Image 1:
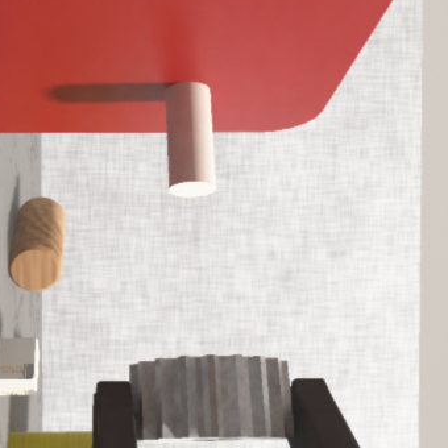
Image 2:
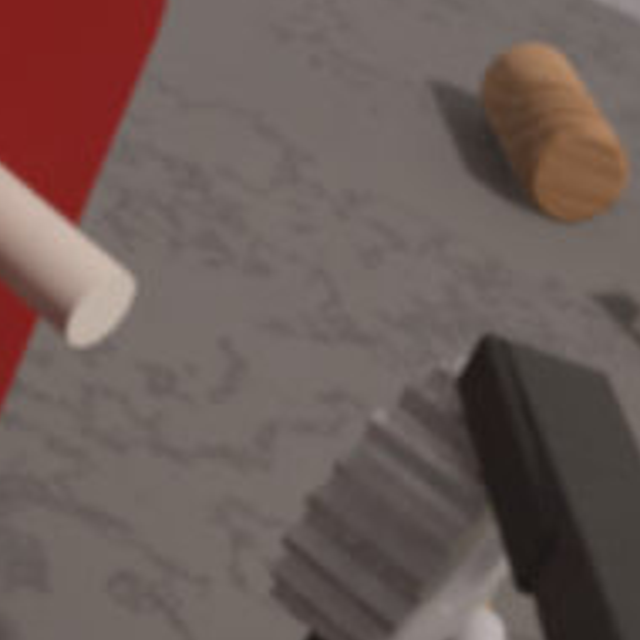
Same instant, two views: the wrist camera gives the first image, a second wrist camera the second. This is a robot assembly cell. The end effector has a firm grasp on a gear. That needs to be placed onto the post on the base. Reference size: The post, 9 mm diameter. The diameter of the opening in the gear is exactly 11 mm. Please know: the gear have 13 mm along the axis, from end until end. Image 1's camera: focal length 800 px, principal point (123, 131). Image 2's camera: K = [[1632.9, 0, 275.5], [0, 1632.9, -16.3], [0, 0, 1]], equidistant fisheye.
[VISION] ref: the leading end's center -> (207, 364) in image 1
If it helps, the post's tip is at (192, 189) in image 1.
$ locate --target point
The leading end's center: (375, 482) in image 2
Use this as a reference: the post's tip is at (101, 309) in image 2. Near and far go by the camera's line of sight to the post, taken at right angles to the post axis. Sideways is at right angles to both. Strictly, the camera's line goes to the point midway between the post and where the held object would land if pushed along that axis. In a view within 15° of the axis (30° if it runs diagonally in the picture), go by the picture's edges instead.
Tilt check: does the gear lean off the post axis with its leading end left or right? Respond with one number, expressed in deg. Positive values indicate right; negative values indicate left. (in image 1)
0.0
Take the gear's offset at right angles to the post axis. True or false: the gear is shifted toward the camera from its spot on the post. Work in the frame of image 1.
False
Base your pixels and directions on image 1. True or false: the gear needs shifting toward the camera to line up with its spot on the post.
True
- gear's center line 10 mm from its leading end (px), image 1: (210, 423)
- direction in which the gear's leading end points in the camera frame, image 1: [-0.02, -0.92, 0.39]
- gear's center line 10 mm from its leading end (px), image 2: (458, 547)
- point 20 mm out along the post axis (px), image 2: (247, 432)
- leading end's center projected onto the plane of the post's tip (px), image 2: (135, 289)
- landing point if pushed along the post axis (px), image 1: (198, 196)
